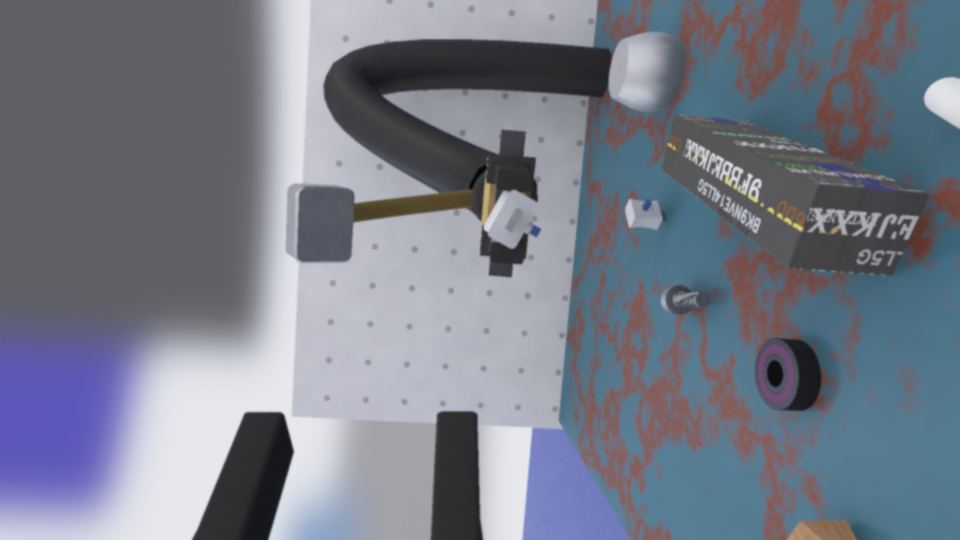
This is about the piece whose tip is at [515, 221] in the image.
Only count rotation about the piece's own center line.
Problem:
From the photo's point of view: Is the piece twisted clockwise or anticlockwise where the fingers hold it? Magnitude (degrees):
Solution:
24° clockwise
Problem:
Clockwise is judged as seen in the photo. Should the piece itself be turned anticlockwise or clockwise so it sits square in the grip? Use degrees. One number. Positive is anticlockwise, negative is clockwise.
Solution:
+24
